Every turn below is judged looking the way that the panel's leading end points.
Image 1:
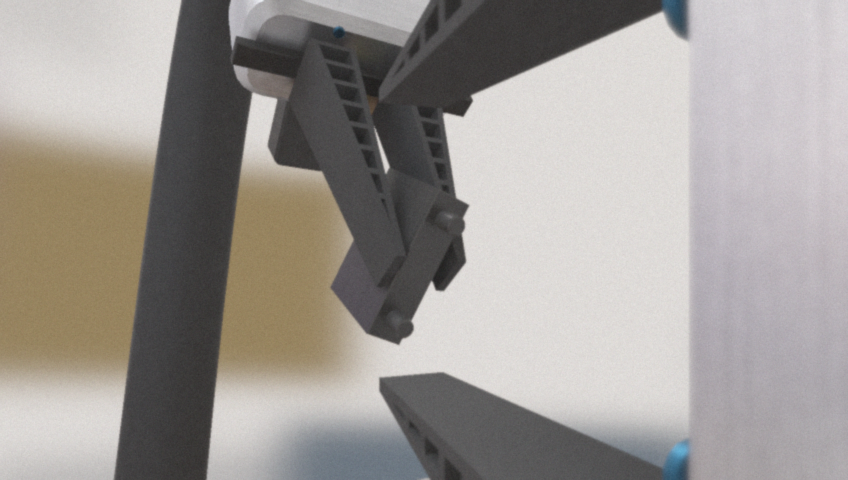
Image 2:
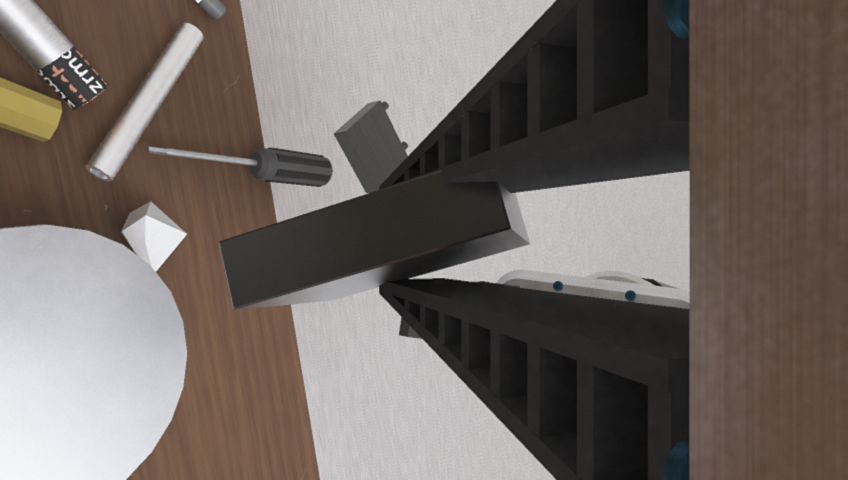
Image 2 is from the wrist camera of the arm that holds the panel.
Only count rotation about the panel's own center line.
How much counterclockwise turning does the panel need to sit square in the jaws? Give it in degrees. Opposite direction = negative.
-16
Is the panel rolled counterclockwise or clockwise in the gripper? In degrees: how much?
16 degrees counterclockwise
